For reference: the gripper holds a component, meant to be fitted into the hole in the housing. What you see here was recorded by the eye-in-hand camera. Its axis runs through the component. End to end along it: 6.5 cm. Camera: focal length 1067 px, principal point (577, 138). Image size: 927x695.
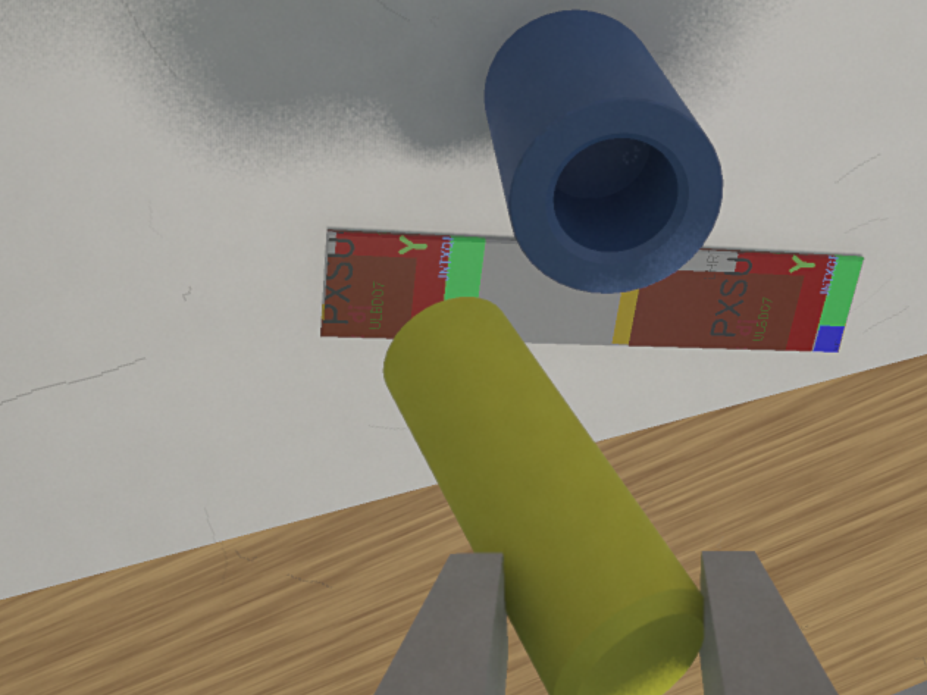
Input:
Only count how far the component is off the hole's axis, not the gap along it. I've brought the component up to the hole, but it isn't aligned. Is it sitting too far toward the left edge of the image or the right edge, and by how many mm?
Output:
The left edge, 36 mm
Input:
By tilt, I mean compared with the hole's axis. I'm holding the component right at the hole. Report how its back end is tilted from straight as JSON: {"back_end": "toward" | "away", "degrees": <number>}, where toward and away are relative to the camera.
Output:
{"back_end": "away", "degrees": 12}
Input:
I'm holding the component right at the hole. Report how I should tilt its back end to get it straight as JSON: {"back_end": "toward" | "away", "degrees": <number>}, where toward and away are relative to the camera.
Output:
{"back_end": "toward", "degrees": 12}
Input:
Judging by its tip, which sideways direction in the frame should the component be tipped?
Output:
Right
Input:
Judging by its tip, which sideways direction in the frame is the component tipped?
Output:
Left
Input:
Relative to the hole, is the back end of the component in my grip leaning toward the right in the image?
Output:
Yes
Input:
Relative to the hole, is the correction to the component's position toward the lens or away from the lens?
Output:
Toward the lens
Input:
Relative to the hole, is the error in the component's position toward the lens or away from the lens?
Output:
Away from the lens
